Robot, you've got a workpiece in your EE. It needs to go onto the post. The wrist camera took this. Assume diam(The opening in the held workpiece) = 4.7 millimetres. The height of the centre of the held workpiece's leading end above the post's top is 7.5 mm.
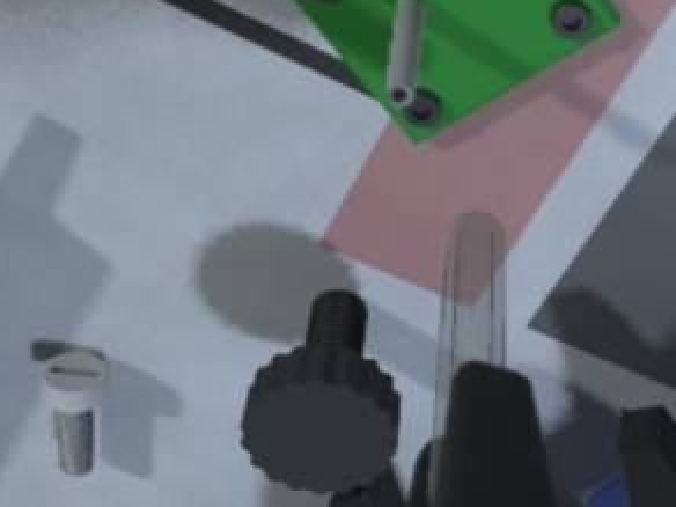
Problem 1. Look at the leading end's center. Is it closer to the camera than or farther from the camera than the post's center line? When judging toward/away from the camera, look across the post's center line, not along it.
farther

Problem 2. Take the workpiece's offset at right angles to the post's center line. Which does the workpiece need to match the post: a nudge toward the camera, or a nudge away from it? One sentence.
It needs a nudge toward the camera.

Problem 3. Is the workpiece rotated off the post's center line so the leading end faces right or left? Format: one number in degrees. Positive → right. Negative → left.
0
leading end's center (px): x=475, y=235
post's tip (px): x=400, y=96
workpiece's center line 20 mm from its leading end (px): x=472, y=331
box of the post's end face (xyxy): [386, 84, 413, 107]
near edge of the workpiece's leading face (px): x=478, y=210
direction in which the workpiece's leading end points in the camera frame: [-0.05, -0.59, 0.80]
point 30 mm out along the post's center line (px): x=383, y=228
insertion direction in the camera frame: [-0.05, -0.59, 0.80]
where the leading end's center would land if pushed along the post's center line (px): x=476, y=204
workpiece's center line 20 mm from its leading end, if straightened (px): x=472, y=331
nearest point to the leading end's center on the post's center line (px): x=396, y=125
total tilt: 0°
